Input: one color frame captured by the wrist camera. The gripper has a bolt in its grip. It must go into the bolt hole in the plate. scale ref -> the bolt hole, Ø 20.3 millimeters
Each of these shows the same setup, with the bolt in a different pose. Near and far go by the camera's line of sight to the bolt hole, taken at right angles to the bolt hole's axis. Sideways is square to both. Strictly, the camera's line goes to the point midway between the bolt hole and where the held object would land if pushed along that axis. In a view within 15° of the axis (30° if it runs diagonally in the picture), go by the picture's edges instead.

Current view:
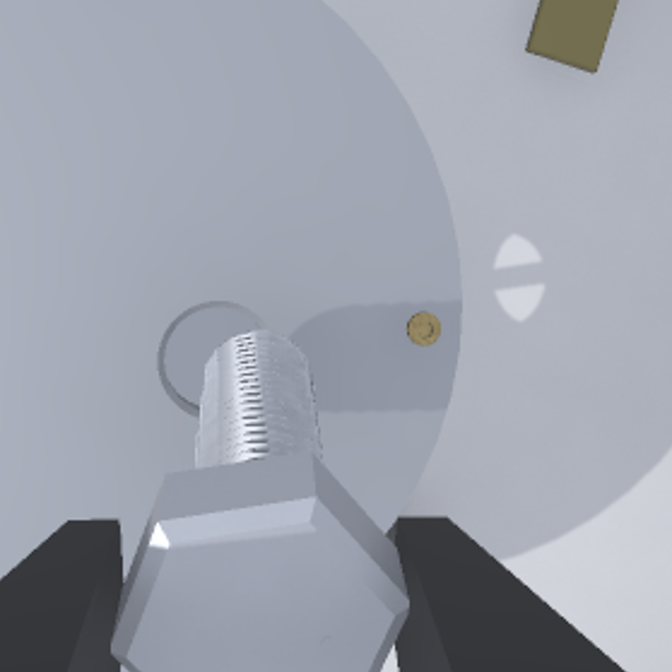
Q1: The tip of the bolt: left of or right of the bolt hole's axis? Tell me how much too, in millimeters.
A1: right, 6.3 mm
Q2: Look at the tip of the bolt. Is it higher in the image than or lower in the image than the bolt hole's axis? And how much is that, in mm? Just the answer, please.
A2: lower, 2.0 mm
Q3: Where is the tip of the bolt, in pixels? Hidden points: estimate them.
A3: (258, 380)

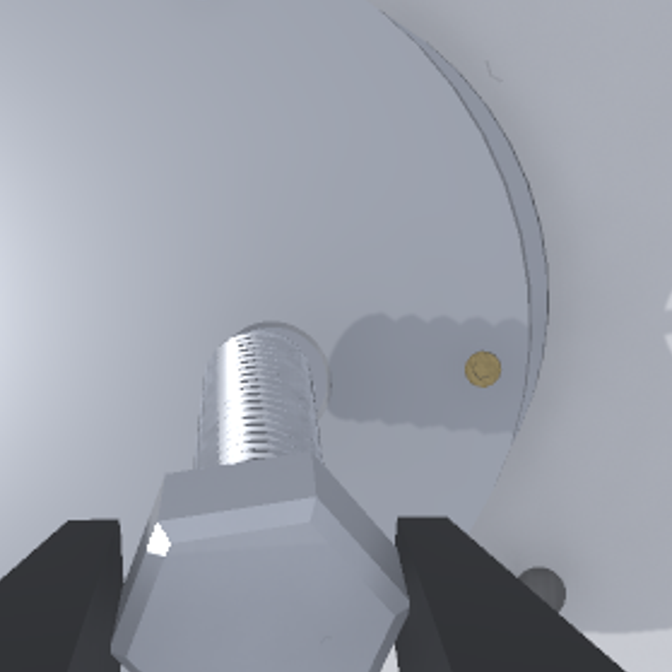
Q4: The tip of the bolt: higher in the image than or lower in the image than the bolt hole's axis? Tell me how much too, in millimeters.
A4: higher, 1.5 mm
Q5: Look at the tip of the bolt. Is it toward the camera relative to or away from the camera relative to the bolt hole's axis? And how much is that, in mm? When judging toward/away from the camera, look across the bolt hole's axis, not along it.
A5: toward, 1.0 mm
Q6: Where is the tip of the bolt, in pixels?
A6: (258, 380)

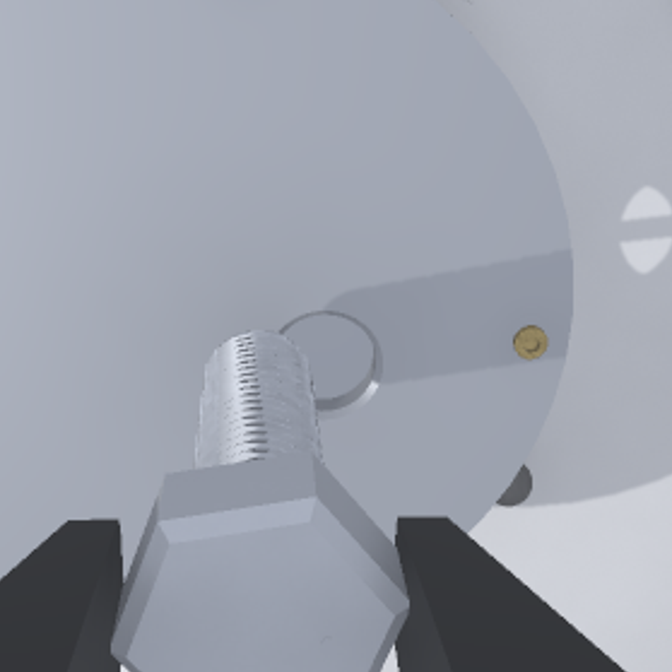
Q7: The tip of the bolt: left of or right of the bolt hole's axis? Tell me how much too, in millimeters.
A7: left, 12.5 mm
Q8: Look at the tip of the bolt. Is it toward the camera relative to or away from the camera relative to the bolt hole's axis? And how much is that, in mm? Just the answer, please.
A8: toward, 4.0 mm
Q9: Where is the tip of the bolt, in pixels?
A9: (258, 380)

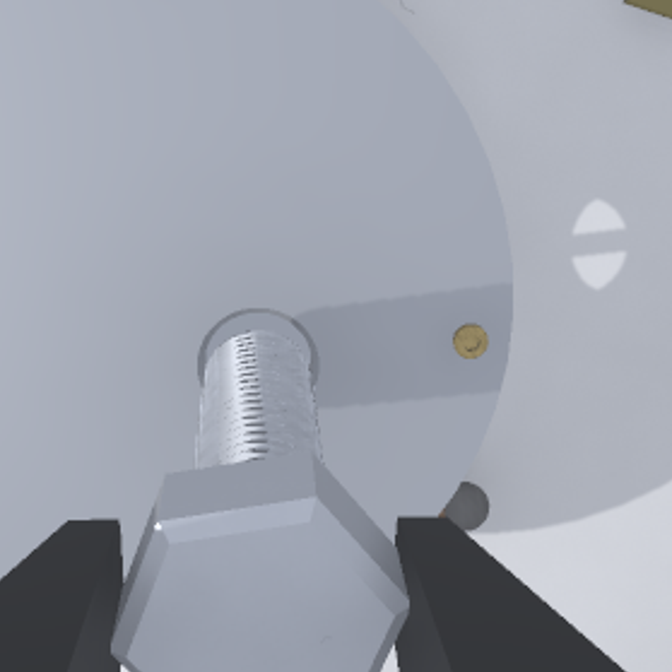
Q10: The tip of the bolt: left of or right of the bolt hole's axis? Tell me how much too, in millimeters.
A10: 0.0 mm
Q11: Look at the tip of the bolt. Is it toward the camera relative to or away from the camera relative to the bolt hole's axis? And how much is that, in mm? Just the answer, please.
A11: 0.0 mm
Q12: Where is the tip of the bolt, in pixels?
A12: (258, 380)

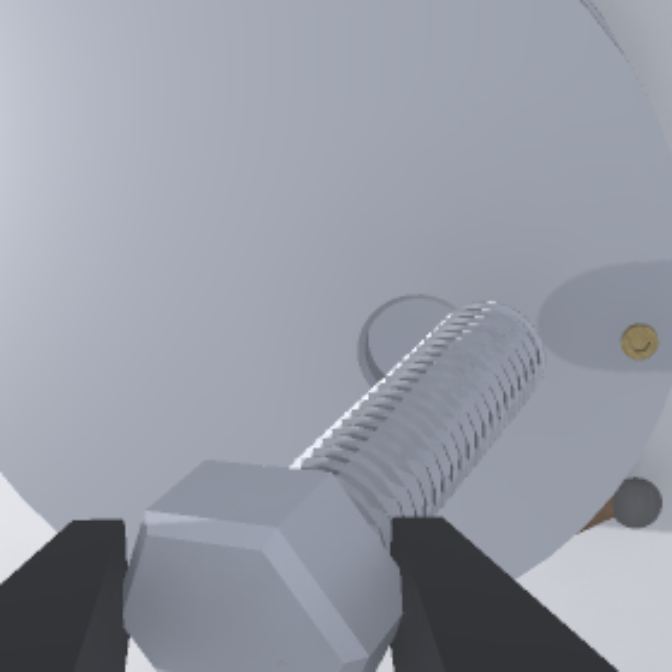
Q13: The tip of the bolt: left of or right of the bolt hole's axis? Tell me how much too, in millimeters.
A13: right, 13.2 mm
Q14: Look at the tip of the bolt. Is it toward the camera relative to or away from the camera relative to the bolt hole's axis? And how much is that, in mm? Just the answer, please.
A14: toward, 7.2 mm
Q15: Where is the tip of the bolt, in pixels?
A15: (493, 352)

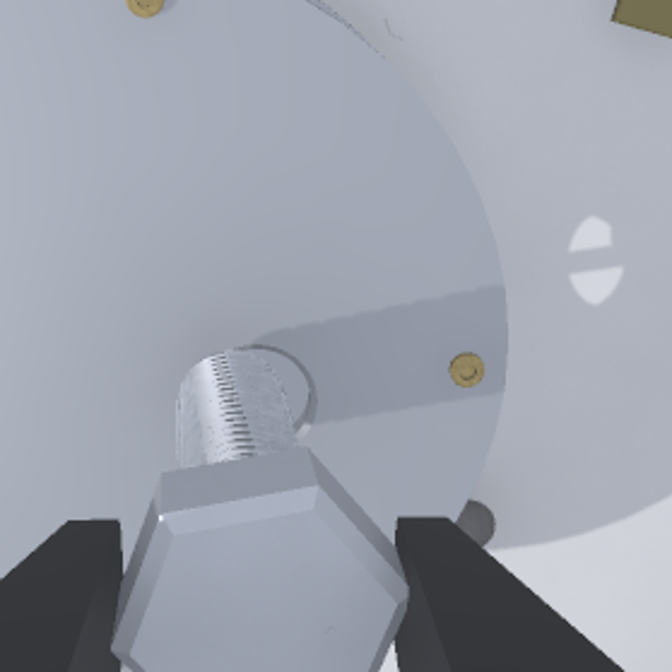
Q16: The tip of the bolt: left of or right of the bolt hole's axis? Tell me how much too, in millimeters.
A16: left, 4.7 mm
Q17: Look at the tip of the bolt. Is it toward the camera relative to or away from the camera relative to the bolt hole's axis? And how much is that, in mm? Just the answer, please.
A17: toward, 2.6 mm
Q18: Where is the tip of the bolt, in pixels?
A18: (231, 400)

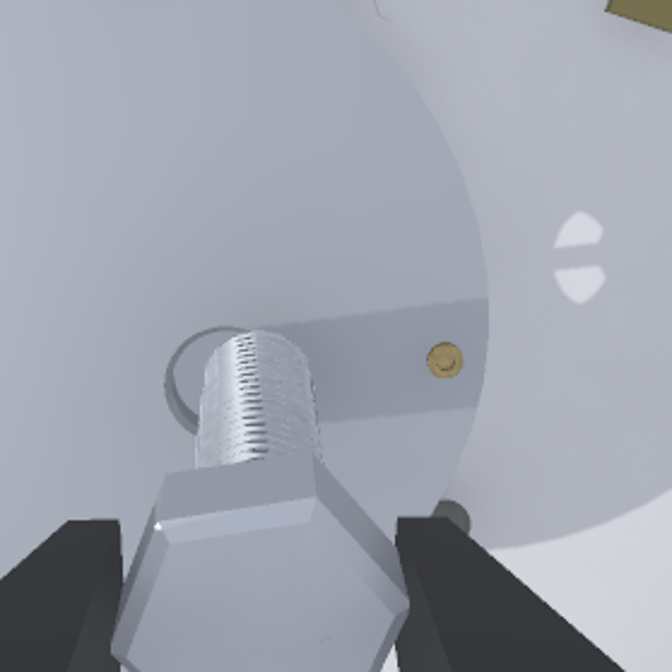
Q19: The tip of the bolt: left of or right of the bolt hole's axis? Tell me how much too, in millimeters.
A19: right, 5.6 mm
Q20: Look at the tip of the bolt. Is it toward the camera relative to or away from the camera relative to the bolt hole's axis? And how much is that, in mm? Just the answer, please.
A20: toward, 1.6 mm
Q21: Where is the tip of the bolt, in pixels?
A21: (258, 380)

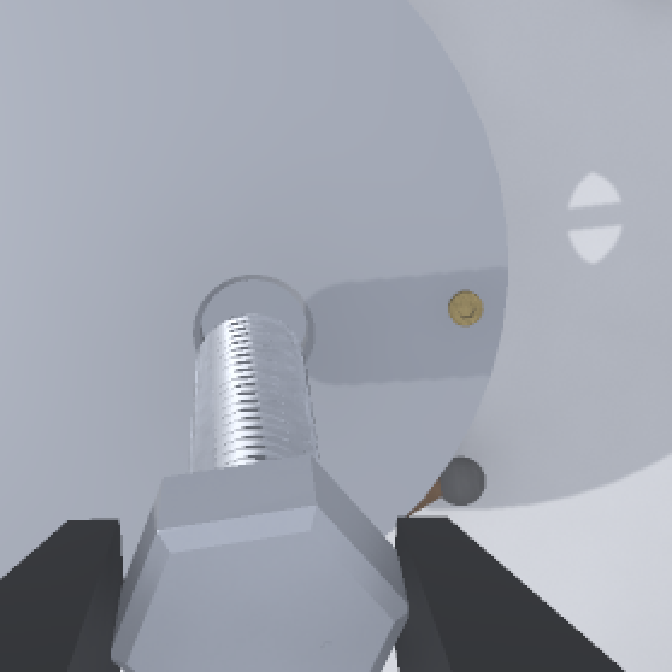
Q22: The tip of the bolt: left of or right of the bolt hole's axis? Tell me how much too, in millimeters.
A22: left, 0.4 mm
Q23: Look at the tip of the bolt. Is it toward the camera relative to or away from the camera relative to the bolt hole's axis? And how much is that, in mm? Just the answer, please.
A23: away, 2.2 mm
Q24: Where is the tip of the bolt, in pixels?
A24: (251, 363)
